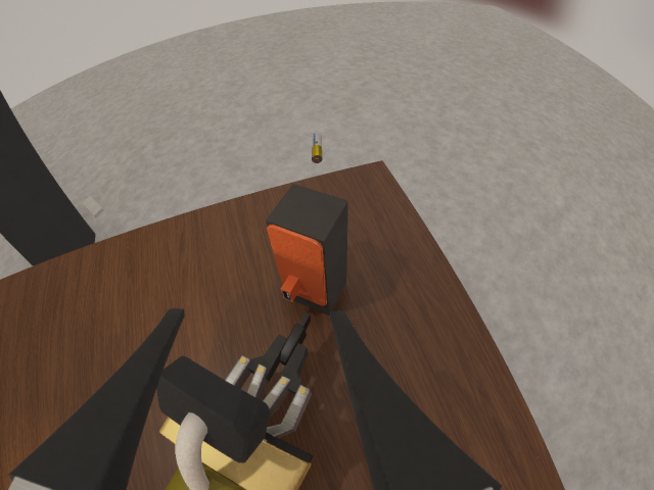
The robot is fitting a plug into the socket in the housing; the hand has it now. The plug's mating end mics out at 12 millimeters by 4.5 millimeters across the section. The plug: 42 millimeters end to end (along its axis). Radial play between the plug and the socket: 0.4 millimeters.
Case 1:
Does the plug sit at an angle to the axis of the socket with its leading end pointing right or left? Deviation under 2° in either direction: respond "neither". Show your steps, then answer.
Leading end at [308, 316]
30 mm back along its center line: [290, 349]
If it were straight, that would be at [289, 349]
The difference has a component of 0.9 px right
At about 1.34 px/mm, that's 0.9 / 1.34 = 0.7 mm
Its rear end leans asin(0.7 / 30) = 1° that way, so its leading end points left
Final answer: neither
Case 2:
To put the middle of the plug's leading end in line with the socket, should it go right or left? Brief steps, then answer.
Leading end at [308, 316], socket at [286, 295]
Gap along the axis ≈ 8.7 mm
Pushed straight in, it lands at [313, 307]
Its miss has a component of 28.6 px right
Scale that way ≈ 1.26 px/mm
Offset = 28.6 / 1.26 = 22.7 mm
Final answer: Left
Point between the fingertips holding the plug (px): [293, 343]
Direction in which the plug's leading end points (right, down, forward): [0.41, -0.75, 0.52]
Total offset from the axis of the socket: 23.9 mm
